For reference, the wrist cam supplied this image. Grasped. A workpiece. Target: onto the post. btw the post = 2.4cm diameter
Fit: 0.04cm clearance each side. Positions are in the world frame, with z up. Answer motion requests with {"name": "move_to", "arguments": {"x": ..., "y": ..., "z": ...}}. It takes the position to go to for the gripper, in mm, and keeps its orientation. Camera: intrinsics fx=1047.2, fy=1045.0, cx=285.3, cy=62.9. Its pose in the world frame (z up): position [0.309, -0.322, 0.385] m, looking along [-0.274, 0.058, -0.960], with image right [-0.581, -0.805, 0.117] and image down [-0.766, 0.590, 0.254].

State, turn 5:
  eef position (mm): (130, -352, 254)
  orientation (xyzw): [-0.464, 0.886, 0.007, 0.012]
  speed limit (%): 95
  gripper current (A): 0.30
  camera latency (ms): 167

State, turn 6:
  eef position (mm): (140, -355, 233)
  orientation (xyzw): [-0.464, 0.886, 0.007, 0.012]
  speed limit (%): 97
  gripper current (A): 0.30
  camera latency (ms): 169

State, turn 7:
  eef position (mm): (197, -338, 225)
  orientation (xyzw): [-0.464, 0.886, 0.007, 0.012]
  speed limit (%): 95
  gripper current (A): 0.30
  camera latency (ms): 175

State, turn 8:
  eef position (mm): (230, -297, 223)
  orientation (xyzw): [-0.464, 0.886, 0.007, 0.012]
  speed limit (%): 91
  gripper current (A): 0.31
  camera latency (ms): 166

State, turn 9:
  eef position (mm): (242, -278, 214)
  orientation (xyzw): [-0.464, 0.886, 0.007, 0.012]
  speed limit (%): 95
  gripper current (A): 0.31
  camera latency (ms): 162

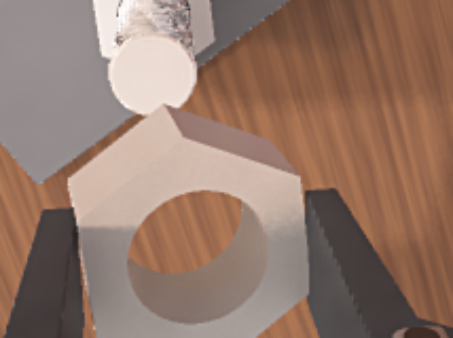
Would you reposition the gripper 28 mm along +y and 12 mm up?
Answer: {"name": "move_to", "arguments": {"x": 242, "y": -250, "z": 226}}
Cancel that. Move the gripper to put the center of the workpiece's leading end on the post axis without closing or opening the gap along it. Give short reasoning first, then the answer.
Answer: Now at (242, -278, 214)
Move by (6, 2, 0)
x: 242 + 6 = 248
y: -278 + 2 = -276
z: 214 + 0 = 214
=> {"name": "move_to", "arguments": {"x": 248, "y": -276, "z": 214}}
